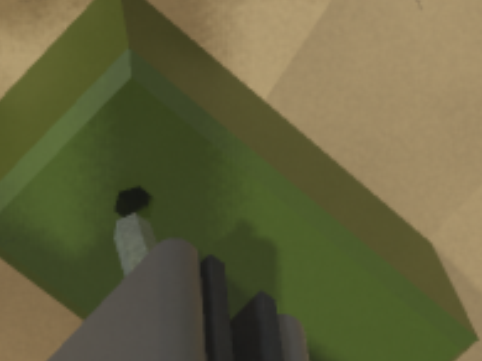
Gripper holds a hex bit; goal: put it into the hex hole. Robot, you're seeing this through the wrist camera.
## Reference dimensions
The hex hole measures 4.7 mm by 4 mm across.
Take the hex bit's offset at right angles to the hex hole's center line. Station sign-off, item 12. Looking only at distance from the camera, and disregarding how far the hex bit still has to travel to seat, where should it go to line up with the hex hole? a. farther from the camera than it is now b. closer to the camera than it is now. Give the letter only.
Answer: b
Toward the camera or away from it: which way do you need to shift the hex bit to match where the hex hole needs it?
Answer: Toward
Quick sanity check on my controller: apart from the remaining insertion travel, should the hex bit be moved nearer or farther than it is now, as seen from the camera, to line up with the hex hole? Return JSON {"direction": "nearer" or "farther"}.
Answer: {"direction": "nearer"}
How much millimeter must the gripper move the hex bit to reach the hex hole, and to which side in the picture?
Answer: 1 mm to the right
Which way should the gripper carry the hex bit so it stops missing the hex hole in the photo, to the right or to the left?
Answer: It should carry it to the right.
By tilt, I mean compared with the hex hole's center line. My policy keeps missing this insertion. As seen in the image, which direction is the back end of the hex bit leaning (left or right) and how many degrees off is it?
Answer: Right, 4 degrees
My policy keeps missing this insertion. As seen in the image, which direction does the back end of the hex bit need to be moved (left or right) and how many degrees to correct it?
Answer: Left, 4 degrees
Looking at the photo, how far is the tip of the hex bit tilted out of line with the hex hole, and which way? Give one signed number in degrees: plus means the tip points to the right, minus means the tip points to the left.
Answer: -4°
